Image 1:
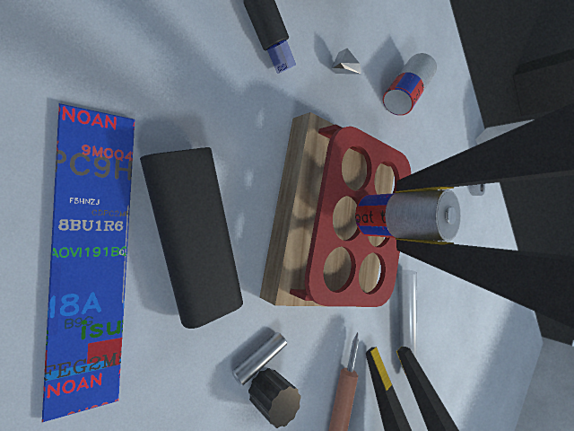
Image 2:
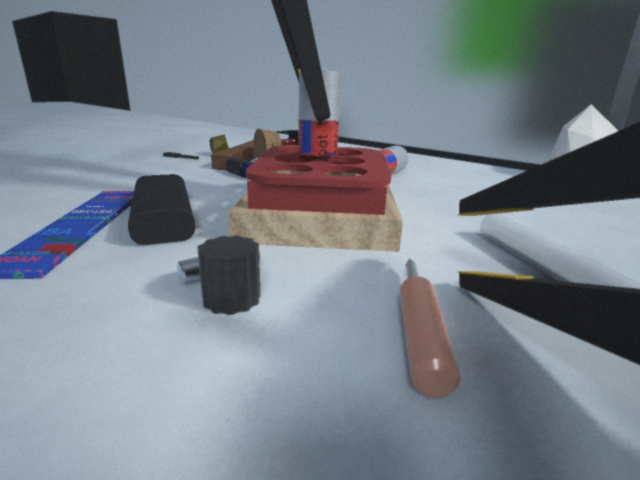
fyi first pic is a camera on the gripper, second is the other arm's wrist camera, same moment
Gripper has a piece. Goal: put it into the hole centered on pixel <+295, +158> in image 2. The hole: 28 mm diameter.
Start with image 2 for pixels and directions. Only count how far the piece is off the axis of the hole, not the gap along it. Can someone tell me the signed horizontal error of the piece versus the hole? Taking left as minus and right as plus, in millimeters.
+14.7 mm
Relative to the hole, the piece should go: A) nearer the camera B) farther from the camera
A
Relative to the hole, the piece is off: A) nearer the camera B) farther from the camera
B
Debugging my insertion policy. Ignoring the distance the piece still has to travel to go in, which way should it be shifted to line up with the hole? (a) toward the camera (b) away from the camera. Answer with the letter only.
a
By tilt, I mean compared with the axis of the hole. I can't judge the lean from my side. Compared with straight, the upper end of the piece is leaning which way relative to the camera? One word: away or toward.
away
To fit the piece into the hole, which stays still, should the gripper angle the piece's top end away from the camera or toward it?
Angle the top end 3.0 degrees toward the camera.
